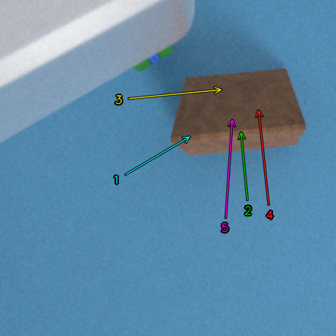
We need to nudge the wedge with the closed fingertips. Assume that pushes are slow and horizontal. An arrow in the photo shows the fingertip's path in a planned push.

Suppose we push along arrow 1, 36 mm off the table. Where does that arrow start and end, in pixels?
From [125, 174] to [189, 137]

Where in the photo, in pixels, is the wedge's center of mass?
[239, 116]

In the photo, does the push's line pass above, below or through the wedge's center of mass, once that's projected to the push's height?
Through it

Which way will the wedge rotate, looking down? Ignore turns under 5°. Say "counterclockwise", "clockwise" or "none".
none
